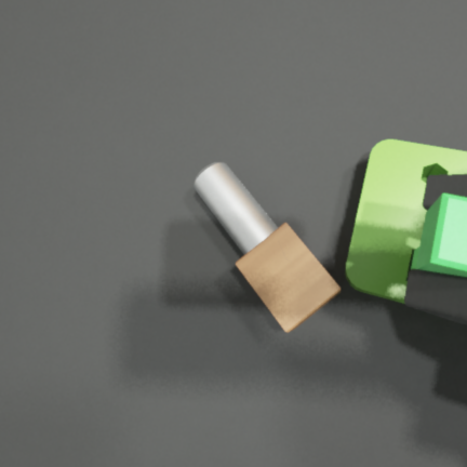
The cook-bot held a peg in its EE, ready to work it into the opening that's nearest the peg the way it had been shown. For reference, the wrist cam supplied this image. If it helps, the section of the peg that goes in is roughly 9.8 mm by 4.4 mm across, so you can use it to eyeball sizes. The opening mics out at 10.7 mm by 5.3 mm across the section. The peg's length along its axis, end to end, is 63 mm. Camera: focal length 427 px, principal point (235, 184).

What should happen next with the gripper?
It's lined up and straight, so push it straight in.
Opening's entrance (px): (417, 266)
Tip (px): (419, 266)
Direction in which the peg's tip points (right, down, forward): [0.23, 0.27, 0.93]
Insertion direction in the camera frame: [0.23, 0.27, 0.93]
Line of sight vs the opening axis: 11°

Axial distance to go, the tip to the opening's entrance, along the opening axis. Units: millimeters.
Can't tell exactly from nearly end-on: probably 0 to 5 mm. A side view would settle it.
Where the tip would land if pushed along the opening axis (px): (417, 267)
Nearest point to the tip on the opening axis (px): (419, 265)
